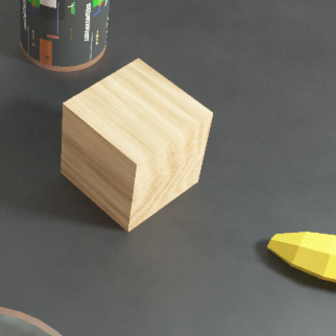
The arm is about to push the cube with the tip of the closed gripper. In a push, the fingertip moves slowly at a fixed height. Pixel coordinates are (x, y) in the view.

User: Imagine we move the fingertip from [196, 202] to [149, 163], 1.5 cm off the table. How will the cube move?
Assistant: It slides, and turns counterclockwise by about 10° (seen from above).
